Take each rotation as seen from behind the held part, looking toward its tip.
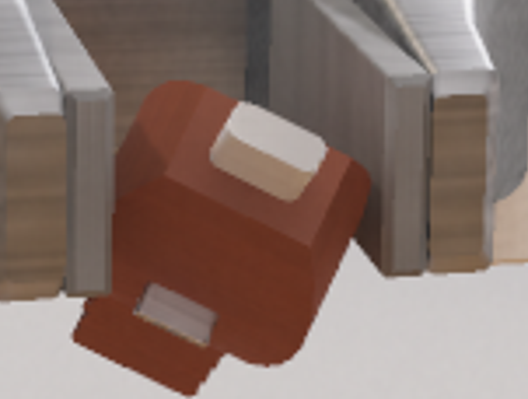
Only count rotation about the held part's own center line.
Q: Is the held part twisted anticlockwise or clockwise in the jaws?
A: Anticlockwise
